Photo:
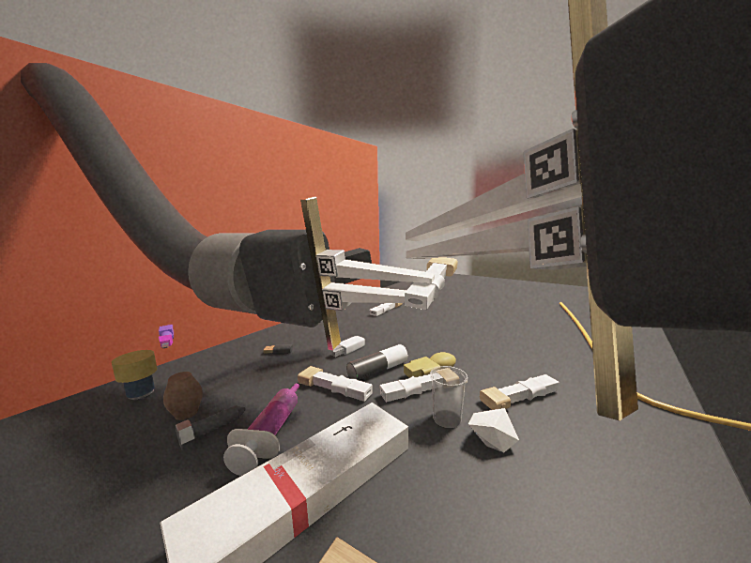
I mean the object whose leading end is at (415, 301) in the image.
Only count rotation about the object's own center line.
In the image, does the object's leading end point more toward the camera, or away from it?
Toward
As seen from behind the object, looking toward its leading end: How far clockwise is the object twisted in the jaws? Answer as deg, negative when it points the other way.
-5
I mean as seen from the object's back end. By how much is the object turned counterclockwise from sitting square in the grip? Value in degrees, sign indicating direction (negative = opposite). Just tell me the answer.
5
